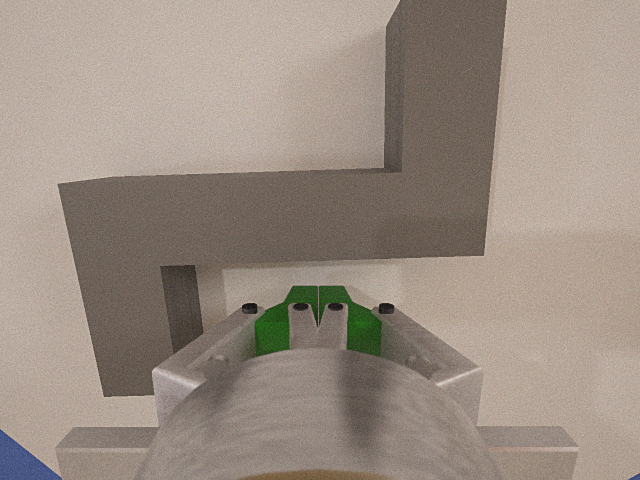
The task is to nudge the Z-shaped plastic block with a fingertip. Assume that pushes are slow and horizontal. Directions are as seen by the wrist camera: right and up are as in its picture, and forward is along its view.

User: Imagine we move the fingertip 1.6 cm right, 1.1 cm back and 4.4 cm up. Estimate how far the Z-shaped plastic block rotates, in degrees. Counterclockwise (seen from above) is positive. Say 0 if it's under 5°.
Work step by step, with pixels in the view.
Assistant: The push goes from (318, 312) to (366, 189).
In the view, it goes mostly up.
The center of mass is at (281, 212).
The push's line passes right of the center of mass.
Pushing up, right of the center of mass, turns it counterclockwise.
Answer: 9

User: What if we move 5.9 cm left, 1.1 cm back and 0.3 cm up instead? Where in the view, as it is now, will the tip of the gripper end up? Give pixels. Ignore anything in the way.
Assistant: (144, 310)

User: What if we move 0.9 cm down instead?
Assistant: (318, 337)
